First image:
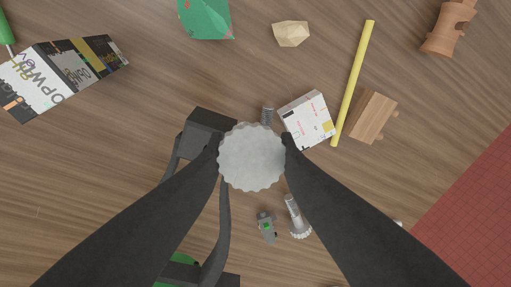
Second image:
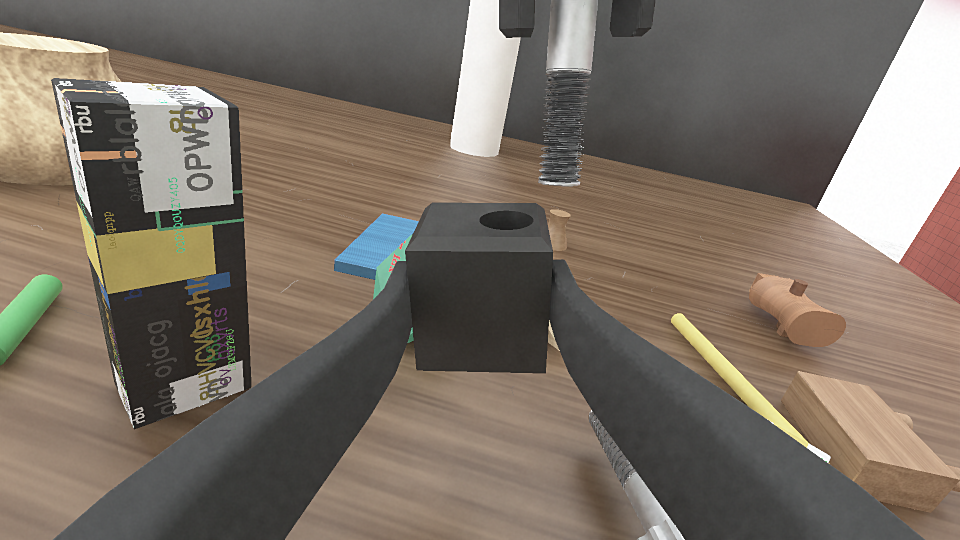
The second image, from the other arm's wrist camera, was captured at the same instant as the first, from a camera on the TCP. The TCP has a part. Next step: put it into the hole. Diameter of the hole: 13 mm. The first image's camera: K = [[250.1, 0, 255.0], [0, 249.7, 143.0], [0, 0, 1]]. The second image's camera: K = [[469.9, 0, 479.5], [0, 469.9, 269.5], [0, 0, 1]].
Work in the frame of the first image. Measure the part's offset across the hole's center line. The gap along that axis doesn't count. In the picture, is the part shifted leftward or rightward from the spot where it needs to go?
It's shifted rightward.
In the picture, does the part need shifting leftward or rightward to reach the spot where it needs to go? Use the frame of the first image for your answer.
It needs shifting leftward.
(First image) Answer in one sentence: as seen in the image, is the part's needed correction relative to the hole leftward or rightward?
Its needed correction is leftward.
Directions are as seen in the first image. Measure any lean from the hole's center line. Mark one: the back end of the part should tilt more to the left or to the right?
left
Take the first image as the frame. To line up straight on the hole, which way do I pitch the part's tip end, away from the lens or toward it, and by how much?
Toward the lens, 9.5°
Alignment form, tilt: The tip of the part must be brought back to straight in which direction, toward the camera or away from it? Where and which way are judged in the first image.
The tip must be brought back 9.5° toward the camera.
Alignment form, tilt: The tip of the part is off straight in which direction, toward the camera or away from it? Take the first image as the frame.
The tip is off straight by 9.5° away from the camera.
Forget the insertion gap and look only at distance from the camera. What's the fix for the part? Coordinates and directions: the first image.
Move it away from the camera.
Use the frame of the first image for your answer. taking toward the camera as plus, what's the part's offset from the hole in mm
+21.0 mm
